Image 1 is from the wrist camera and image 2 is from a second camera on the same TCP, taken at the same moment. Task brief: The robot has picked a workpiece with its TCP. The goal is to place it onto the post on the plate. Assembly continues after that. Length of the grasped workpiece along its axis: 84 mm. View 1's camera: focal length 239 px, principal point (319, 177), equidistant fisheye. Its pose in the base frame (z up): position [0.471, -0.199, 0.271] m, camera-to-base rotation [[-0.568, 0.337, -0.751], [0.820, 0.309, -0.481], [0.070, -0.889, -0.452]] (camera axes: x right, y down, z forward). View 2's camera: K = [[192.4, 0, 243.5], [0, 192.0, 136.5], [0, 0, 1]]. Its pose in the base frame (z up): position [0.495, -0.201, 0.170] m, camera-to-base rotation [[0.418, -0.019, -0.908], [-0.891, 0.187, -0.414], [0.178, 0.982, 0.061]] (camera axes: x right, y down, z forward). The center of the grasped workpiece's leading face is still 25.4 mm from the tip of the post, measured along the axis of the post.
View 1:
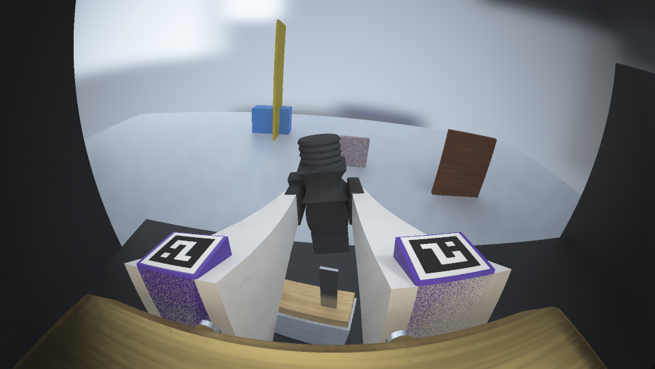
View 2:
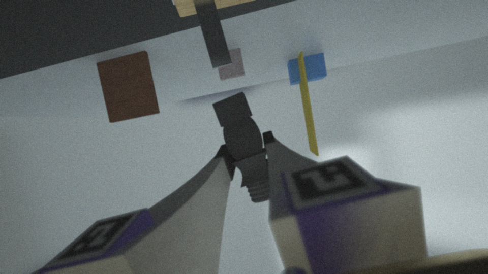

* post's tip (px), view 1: (328, 268)
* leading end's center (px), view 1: (331, 247)
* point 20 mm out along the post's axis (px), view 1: (328, 251)
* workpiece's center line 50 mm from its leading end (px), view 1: (324, 189)
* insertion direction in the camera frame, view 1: [0.03, 0.90, 0.43]
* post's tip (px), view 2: (222, 66)
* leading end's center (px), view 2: (228, 98)
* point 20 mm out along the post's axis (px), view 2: (229, 91)
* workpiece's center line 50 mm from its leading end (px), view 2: (251, 158)
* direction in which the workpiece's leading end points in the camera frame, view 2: [-0.36, -0.93, -0.04]
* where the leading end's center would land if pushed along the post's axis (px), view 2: (219, 66)
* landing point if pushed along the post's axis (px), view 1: (331, 270)

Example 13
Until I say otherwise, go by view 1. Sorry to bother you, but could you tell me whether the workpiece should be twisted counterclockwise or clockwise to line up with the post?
Clockwise

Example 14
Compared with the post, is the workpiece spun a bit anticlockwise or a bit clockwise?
anticlockwise

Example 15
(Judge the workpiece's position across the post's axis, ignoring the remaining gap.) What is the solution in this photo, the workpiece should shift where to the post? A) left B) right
A

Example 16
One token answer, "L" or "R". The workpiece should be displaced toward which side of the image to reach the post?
L

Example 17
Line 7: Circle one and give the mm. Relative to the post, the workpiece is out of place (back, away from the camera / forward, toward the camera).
Forward, toward the camera, 1.8 mm

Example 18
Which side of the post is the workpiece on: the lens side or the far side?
the lens side

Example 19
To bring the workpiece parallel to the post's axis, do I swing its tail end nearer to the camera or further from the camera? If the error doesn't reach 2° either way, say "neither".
neither

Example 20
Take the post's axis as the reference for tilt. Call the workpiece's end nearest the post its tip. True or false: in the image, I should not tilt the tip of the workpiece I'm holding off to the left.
False

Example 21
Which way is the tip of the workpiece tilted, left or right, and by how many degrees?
Right, 5 degrees

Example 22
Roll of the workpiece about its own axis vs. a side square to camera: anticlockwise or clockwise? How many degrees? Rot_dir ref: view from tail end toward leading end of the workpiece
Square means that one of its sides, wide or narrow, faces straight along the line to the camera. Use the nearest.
clockwise, 5°

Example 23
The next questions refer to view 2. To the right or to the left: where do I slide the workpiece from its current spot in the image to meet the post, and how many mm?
To the right, 2.5 mm

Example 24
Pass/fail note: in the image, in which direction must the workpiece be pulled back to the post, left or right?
Right
